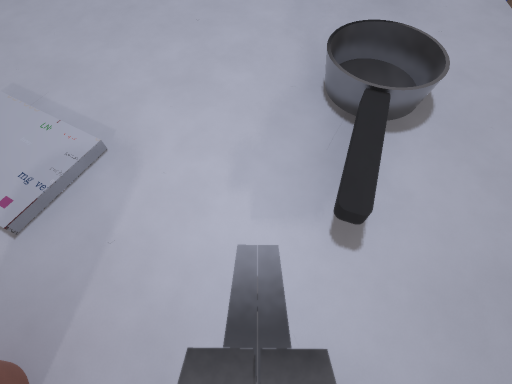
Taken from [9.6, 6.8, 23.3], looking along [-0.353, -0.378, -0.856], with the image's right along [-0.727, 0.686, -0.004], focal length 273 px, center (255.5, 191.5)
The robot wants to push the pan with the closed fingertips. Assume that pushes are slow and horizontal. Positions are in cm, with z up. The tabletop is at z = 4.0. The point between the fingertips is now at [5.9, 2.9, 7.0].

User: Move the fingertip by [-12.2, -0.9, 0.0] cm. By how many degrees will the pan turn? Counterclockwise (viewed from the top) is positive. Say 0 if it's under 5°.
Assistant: 13
